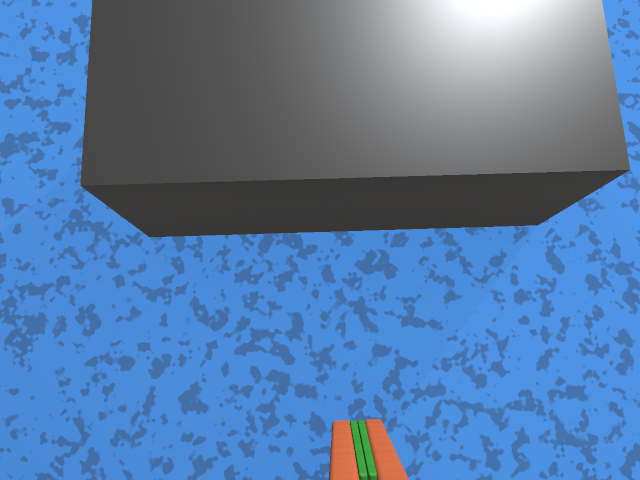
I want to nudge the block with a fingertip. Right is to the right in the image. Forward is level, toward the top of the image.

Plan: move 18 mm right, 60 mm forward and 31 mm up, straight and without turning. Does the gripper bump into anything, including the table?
Yes.

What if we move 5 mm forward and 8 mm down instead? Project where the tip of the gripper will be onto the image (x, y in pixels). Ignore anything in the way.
(355, 433)

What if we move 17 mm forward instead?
(357, 383)

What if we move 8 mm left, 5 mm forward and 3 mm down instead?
(326, 433)

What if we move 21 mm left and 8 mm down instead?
(273, 452)
